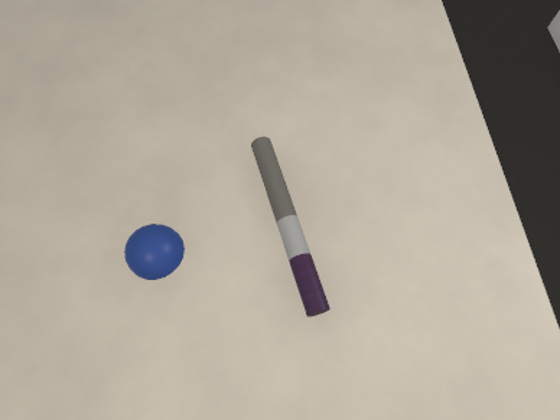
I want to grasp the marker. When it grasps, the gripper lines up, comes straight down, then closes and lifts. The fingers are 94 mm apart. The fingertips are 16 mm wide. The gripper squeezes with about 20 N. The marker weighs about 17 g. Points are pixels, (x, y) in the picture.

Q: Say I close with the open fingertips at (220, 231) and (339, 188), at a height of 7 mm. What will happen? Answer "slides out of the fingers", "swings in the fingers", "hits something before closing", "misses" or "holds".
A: holds
